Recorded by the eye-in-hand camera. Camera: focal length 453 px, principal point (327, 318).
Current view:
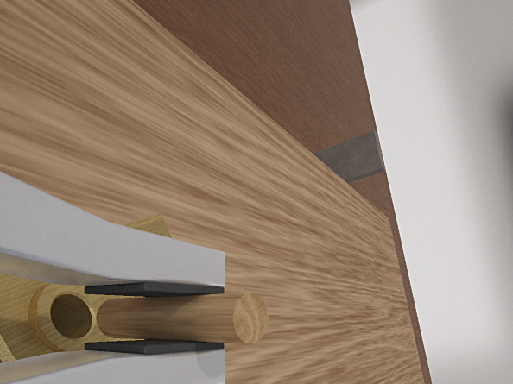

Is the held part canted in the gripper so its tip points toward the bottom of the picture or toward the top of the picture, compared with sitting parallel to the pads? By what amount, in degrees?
0°
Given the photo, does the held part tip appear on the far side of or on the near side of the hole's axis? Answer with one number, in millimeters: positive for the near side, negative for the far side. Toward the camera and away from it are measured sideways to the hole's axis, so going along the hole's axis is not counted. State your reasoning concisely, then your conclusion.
Tip at (115, 318), hole at (74, 315)
Gap along the axis ≈ 11.6 mm
Pushed straight in, it lands at (84, 326)
Its miss has a component of 6.4 px to the far side
Scale that way ≈ 3.05 px/mm
Offset = 6.4 / 3.05 = 2.1 mm
Answer: -2.1
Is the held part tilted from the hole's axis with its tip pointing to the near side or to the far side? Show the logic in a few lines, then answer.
Tip at (115, 318)
30 mm back along its center line: (189, 318)
If it were straight, that would be at (205, 292)
The difference has a component of 18.5 px to the near side
At about 2.52 px/mm, that's 18.5 / 2.52 = 7.3 mm
Its tail end leans asin(7.3 / 30) = 14° that way, so its tip points to the far side
Answer: far side
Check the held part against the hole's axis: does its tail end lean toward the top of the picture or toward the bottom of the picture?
down
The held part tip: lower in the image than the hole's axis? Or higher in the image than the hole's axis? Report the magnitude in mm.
lower, 3.8 mm
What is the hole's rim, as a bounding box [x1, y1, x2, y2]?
[52, 293, 93, 338]
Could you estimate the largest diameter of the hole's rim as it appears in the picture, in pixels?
47 px
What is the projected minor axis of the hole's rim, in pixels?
38 px
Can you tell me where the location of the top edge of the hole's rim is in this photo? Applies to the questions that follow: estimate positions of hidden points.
(65, 294)
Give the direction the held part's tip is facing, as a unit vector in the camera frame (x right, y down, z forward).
[-0.84, 0.00, 0.55]
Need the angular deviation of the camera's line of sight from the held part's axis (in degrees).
32°
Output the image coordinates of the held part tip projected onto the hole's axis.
(105, 306)
